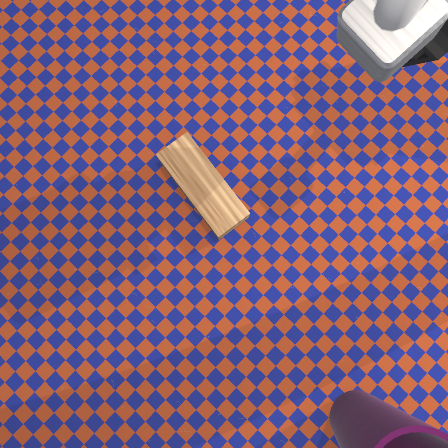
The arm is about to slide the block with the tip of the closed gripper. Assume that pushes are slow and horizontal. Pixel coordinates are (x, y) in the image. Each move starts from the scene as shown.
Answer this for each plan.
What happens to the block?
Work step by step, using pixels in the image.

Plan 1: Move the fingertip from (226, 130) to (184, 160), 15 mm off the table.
Center of mass: (203, 186)
Looking along the push, its line passes 26 mm right of the center of mass.
Pushing on the right turns it counterclockwise.
Answer: It slides, and turns counterclockwise by about 30° (seen from above).

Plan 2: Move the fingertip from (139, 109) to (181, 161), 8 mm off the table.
Center of mass: (203, 186)
The line of the push goes through the center of mass.
That leaves almost no lever to turn it.
Answer: It slides along with almost no turn.

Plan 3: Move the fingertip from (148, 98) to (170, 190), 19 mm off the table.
Center of mass: (203, 186)
Looking along the push, its line passes 27 mm right of the center of mass.
Pushing on the right turns it counterclockwise.
Answer: It slides, and turns counterclockwise by about 20° (seen from above).
